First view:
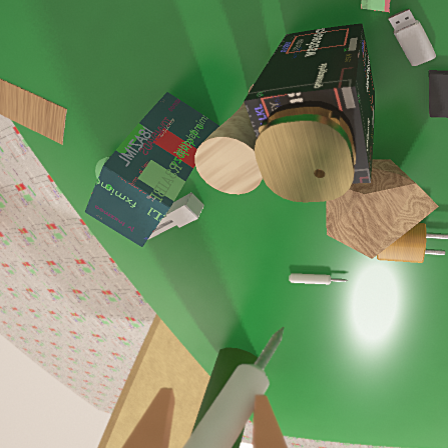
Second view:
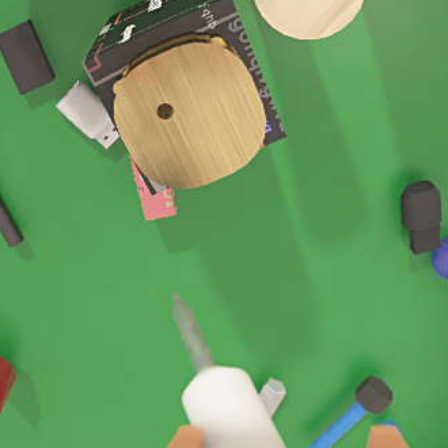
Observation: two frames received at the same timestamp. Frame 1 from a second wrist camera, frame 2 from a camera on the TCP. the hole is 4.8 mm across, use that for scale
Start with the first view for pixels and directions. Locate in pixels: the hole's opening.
(319, 173)
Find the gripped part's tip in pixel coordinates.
(283, 327)
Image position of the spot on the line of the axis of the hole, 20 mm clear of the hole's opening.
(312, 204)
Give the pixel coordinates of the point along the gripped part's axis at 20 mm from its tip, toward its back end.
(251, 379)
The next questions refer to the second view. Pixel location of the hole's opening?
(165, 111)
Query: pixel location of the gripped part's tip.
(173, 292)
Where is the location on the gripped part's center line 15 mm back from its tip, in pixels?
(205, 366)
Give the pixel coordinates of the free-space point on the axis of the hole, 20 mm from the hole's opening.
(166, 136)
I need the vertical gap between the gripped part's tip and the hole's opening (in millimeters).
77.2 mm
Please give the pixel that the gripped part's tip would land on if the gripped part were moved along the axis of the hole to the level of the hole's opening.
(164, 123)
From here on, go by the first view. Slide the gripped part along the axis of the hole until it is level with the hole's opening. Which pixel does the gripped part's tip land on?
(322, 167)
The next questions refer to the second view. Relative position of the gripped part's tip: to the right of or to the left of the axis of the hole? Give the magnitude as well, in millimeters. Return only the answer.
left, 0.4 mm
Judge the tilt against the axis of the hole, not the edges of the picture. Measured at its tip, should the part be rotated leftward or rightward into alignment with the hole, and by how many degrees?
Rightward, 13°
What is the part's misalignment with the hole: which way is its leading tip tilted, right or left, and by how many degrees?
Left, 13 degrees
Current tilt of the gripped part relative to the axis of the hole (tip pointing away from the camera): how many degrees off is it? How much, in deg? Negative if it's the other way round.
-9
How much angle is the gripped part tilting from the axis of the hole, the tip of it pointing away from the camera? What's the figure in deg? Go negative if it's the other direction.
-9
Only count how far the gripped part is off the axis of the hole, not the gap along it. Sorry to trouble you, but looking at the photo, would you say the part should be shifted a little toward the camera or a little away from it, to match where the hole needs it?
toward
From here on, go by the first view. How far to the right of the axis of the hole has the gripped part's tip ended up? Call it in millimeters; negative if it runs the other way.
0.5
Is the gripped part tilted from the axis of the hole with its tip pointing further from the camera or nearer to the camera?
further
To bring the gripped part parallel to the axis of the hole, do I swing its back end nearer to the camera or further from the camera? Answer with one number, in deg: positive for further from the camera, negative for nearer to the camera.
9
